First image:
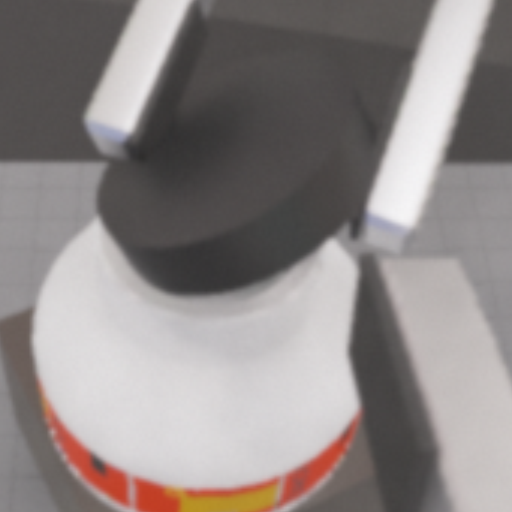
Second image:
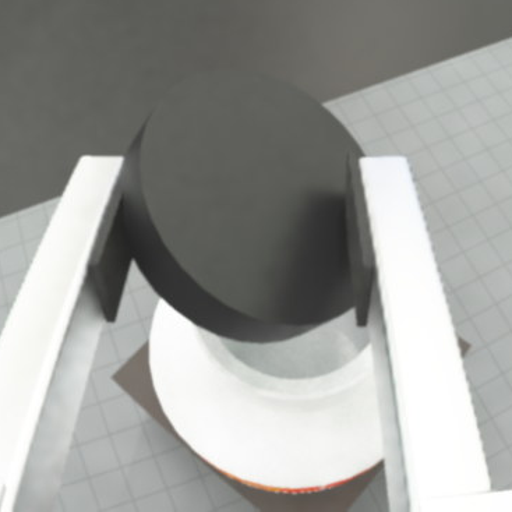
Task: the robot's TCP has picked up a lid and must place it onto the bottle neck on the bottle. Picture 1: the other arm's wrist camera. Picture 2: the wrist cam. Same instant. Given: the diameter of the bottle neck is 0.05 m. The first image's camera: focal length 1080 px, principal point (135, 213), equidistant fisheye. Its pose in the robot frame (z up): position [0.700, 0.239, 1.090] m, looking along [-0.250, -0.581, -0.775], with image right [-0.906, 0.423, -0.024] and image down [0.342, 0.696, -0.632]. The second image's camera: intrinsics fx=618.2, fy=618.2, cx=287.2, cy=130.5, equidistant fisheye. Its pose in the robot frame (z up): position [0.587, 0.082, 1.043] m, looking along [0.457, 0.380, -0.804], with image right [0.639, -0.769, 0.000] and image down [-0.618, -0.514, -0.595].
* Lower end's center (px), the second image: (243, 214)
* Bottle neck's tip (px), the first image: (210, 225)
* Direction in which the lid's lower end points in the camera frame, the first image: [0.49, 0.71, 0.51]
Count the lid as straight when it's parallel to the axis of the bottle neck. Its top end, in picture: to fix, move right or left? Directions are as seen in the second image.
left
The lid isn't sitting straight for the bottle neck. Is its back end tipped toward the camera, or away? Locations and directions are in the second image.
Toward
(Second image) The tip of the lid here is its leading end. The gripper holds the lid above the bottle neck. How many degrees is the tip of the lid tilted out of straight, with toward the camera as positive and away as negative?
-2°
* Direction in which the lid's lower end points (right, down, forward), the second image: [-0.52, 0.51, 0.69]
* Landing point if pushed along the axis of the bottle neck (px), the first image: (244, 267)
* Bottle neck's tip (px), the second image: (295, 293)
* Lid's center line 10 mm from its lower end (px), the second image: (268, 193)
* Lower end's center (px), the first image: (251, 192)
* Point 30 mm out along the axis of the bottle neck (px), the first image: (215, 128)
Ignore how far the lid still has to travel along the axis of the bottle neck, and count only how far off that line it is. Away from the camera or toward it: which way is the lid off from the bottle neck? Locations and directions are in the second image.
away
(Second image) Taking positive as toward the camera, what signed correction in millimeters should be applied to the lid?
+8.2 mm
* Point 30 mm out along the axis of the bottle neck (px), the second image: (297, 235)
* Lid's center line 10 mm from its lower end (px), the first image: (227, 154)
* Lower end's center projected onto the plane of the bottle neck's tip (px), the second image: (249, 263)
